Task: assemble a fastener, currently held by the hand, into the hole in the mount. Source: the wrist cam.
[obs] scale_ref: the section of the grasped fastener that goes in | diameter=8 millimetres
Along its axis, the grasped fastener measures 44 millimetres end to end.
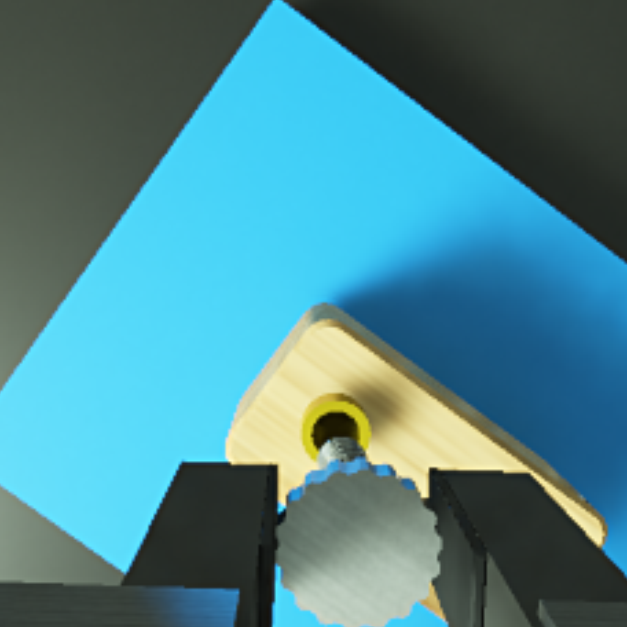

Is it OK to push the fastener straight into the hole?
Yes. It's lined up and straight, so guide it straight in.
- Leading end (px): (342, 460)
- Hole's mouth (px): (335, 434)
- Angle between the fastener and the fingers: 0 degrees
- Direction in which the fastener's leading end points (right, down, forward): [0.04, -0.16, 0.99]
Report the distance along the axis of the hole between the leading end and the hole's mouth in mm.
Unclear when looking along the axis: roughly 4 to 23 mm. A side view would settle it.
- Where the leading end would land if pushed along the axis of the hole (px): (337, 434)
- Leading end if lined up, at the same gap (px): (340, 461)
